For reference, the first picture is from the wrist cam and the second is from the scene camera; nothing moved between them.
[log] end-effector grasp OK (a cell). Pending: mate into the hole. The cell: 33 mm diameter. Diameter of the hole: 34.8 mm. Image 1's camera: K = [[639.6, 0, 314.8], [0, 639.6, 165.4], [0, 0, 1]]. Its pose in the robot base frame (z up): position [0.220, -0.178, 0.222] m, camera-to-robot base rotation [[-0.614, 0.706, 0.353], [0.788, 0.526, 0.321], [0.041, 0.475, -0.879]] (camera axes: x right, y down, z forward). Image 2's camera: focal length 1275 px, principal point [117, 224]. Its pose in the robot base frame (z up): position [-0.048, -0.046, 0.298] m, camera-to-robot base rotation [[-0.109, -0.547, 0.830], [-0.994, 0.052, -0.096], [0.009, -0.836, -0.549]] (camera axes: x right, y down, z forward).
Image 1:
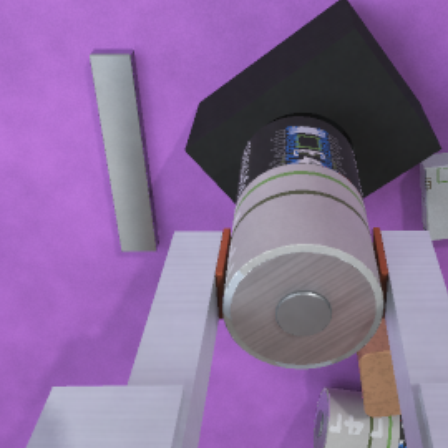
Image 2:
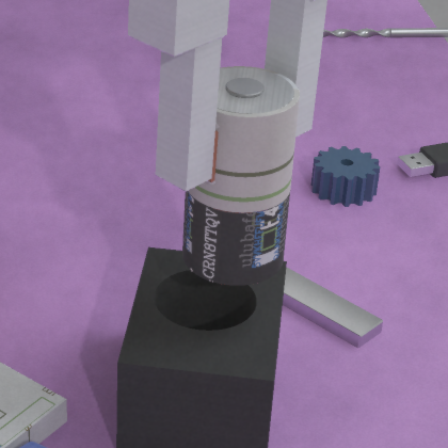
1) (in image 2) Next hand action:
Shift the cell 8.1 mm to the left and 4.8 mm away from the viewer. Then guide it straight in.
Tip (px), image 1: [298, 168]
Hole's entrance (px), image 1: [302, 161]
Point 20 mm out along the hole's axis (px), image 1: [303, 193]
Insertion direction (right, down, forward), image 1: [-0.04, -0.48, 0.88]
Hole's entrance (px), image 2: [205, 298]
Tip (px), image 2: [232, 256]
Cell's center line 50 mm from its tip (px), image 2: [242, 122]
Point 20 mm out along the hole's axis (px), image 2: [208, 250]
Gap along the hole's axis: 21.4 mm
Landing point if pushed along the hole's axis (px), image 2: [228, 308]
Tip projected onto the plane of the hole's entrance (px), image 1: [297, 135]
